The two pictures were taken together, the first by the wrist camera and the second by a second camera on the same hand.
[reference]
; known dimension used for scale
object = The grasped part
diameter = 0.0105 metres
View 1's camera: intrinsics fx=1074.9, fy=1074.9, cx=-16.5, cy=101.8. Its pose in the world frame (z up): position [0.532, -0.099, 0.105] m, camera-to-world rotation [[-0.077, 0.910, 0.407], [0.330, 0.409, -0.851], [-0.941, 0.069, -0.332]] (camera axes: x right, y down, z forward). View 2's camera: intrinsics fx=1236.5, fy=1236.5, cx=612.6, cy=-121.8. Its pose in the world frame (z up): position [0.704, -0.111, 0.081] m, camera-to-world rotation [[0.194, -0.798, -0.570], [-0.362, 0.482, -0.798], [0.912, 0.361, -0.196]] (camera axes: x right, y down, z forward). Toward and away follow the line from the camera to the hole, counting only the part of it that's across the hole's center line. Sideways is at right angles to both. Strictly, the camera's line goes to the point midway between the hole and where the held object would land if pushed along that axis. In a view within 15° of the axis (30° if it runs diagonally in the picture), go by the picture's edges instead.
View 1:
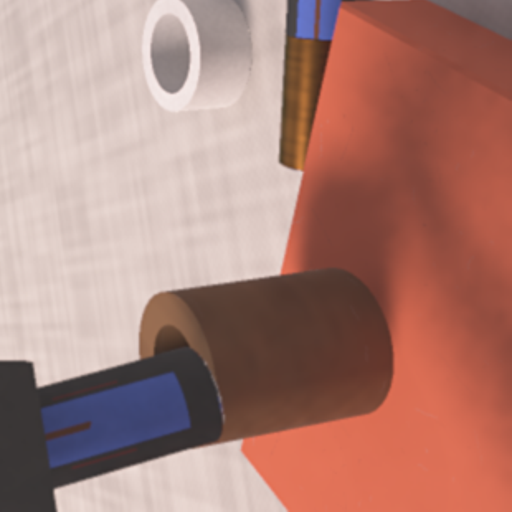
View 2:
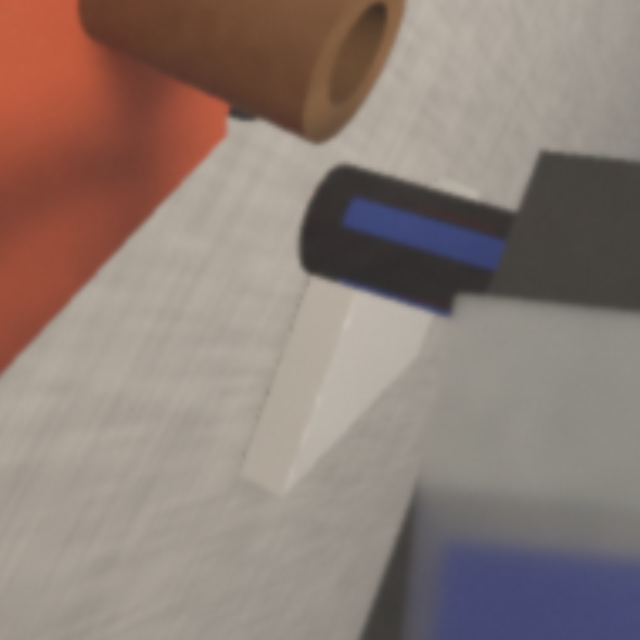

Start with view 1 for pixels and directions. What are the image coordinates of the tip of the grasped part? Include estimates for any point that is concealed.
(203, 392)

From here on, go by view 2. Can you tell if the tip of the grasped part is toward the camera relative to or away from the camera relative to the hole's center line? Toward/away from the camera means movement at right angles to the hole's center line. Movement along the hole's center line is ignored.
toward

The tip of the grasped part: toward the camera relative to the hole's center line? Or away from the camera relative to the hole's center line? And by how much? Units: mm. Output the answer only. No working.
toward, 2.1 mm

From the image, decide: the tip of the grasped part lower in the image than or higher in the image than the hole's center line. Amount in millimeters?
lower, 15.2 mm

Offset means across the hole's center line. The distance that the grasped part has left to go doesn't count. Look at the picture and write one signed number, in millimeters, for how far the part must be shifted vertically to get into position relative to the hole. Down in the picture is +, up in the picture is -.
-15.2 mm

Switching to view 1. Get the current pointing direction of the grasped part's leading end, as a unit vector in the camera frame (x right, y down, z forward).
[0.96, -0.20, 0.22]

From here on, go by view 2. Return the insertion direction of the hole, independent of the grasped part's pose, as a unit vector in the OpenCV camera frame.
[-0.91, -0.36, 0.20]

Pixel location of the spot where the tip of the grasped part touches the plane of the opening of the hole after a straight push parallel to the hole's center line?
(279, 195)

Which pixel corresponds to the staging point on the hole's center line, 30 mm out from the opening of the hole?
(634, 176)

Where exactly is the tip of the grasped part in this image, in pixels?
(324, 217)

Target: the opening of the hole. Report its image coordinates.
(358, 53)

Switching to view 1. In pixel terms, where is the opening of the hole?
(175, 369)

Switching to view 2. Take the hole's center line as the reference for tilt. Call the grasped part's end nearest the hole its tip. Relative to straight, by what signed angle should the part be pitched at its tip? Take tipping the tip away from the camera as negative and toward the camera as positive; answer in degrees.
+5.9°

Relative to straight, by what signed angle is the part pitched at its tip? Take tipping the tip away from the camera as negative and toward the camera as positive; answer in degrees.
-5.9°

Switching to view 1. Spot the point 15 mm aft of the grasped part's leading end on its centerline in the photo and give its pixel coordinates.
(76, 428)

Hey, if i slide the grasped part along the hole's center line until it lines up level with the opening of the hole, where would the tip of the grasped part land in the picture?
(242, 385)

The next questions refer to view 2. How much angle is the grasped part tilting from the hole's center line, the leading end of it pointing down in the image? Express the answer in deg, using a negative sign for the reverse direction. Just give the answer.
8.3

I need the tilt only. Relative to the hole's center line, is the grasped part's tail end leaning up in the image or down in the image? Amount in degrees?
up, 8.3 degrees

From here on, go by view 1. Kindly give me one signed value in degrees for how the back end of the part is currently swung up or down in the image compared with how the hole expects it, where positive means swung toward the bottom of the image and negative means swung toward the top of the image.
+5.2°

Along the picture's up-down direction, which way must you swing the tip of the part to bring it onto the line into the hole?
Downward
